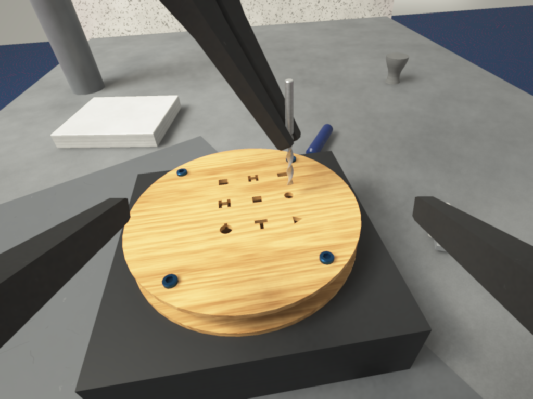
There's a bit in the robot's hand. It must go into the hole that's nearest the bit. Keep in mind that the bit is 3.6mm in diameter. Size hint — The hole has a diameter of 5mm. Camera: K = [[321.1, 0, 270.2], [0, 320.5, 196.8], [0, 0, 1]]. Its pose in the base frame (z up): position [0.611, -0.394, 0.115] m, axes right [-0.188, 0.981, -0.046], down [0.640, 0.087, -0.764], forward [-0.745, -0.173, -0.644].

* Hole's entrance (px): (289, 195)
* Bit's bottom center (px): (290, 184)
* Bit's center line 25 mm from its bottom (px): (289, 141)
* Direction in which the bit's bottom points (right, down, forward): [0.05, 0.76, 0.64]
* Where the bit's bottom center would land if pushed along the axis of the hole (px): (290, 195)
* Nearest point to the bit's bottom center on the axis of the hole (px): (288, 184)
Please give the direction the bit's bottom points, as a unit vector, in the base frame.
[0.00, 0.00, -1.00]
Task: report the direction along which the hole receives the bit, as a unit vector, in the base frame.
[0.00, 0.00, -1.00]
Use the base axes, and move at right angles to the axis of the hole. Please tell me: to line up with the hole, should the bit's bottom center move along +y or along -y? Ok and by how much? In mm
0.6 mm -y
